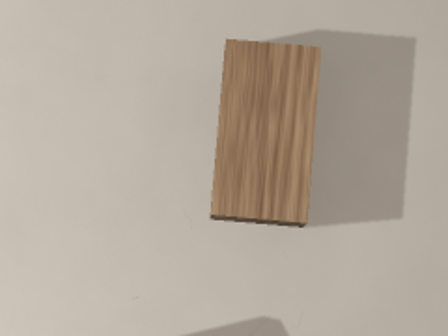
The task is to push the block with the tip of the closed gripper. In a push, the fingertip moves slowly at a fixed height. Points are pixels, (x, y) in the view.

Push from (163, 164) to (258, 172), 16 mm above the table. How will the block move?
It slides, and turns counterclockwise by about 35° (seen from above).
